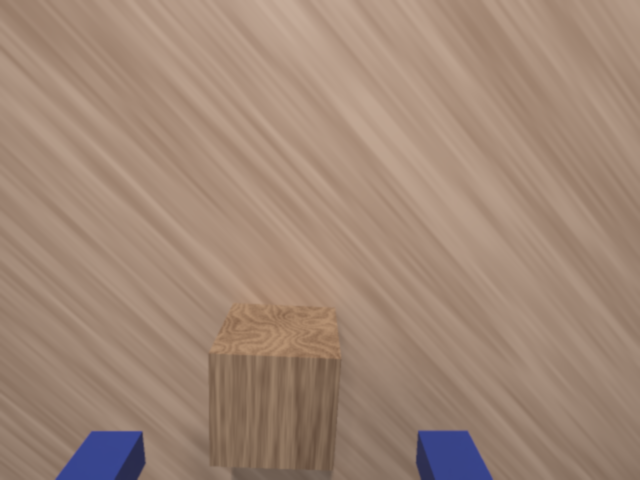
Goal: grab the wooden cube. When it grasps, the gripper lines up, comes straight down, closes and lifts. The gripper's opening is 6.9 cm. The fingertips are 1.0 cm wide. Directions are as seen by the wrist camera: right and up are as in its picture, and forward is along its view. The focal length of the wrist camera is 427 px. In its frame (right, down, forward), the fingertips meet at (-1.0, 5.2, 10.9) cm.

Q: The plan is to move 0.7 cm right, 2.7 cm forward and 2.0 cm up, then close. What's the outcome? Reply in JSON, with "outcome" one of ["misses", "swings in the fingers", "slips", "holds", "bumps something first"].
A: {"outcome": "holds"}

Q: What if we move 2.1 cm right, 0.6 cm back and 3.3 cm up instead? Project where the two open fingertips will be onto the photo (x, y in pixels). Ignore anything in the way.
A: (221, 318) and (506, 319)

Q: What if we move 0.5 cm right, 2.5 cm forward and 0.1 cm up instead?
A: (195, 404) and (414, 404)
